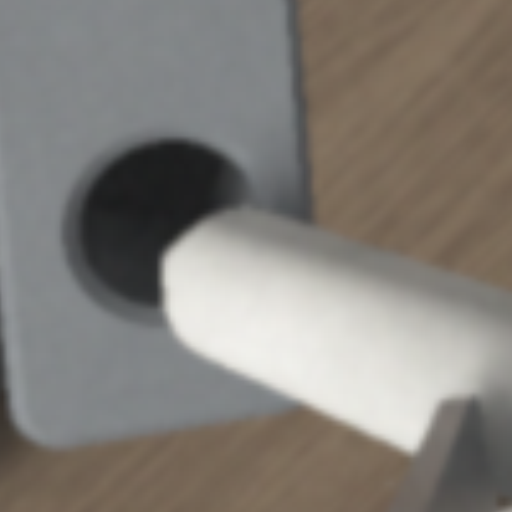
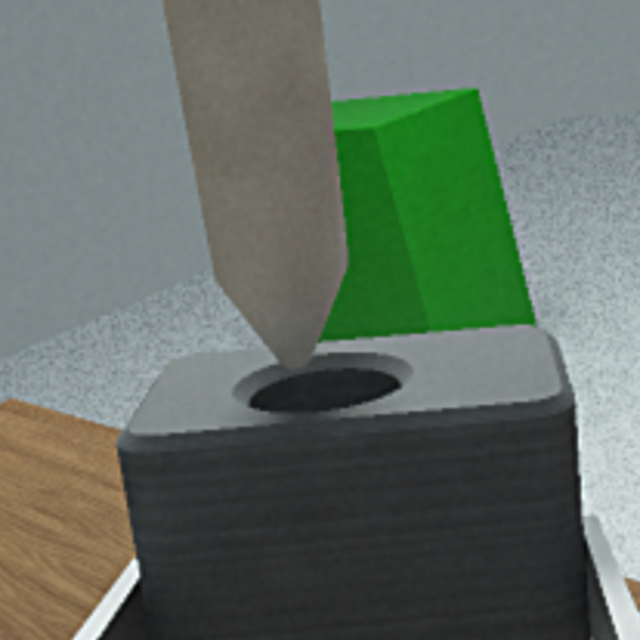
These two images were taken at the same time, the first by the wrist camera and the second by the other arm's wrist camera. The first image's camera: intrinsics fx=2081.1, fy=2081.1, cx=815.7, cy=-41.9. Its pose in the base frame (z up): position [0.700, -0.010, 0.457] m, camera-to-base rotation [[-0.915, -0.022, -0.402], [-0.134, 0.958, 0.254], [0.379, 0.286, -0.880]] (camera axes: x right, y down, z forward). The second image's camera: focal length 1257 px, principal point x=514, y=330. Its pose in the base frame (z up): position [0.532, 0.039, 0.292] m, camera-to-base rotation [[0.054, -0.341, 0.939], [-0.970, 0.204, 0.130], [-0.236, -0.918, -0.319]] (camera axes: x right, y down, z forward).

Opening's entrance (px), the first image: x=171, y=227
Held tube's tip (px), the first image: x=181, y=261
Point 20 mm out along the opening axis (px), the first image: x=184, y=277
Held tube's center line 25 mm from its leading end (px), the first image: x=288, y=303
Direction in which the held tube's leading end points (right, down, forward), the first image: [-0.65, -0.05, 0.76]
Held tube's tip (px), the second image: x=295, y=359
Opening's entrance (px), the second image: x=323, y=380
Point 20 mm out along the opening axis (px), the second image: x=304, y=220
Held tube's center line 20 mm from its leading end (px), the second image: x=274, y=218
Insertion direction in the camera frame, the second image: [0.07, 0.95, 0.29]
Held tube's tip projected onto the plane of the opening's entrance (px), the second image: x=298, y=384
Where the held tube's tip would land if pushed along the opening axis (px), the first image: x=179, y=253

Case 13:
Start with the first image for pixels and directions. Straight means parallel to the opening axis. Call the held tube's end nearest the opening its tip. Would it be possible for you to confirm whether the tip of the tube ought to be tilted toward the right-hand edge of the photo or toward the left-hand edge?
It ought to be tilted toward the right-hand edge.

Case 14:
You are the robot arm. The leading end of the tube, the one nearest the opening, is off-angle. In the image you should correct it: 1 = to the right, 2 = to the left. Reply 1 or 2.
1

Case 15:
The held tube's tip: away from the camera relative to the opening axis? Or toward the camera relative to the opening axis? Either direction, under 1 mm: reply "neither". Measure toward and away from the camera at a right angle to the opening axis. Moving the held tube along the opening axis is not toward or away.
Away

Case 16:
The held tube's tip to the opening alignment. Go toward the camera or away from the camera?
Toward
